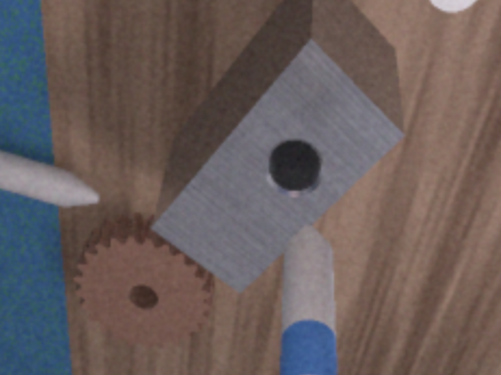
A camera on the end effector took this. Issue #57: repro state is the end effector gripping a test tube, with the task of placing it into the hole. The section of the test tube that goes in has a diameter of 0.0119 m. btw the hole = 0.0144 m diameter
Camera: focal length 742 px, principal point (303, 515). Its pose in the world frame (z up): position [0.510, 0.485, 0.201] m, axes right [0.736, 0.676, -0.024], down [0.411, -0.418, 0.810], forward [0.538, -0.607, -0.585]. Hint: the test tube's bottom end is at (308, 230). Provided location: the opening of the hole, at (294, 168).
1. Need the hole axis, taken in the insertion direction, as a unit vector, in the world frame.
[0.00, 0.00, -1.00]
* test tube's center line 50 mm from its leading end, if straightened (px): (303, 368)
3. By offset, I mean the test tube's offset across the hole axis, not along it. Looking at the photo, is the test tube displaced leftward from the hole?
No
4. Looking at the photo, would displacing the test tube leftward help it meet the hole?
Yes
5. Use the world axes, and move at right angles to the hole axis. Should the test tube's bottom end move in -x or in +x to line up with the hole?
-x
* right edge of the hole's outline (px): (320, 170)
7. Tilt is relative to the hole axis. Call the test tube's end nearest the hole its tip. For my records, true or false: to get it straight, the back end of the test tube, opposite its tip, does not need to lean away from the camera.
False
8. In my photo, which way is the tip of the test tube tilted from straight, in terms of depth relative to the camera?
Away from the camera
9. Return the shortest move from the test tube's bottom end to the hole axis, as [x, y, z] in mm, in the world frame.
[-3.4, -2.9, 0.0]
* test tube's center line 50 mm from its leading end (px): (308, 363)
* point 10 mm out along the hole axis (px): (293, 188)
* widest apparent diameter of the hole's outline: 53 px
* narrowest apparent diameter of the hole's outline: 50 px
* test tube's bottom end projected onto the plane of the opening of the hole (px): (310, 169)
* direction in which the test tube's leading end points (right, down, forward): [0.00, -0.79, 0.61]
